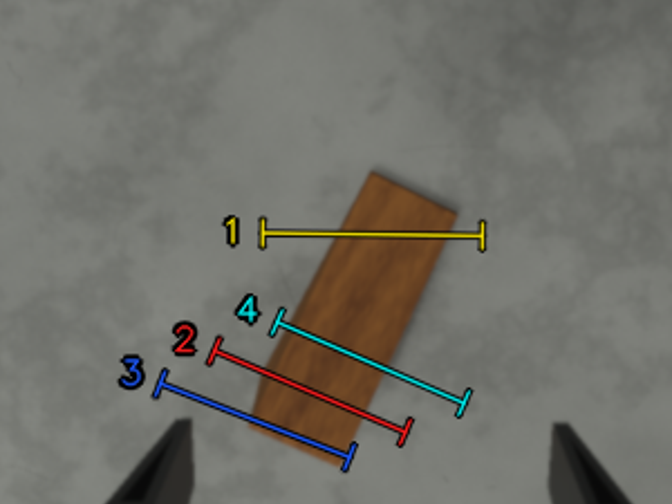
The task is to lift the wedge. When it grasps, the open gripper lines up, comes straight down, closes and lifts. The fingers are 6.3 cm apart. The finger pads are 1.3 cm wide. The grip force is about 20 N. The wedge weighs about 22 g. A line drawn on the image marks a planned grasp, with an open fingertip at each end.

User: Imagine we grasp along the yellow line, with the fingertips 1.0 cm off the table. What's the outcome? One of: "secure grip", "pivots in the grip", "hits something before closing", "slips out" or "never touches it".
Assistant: slips out
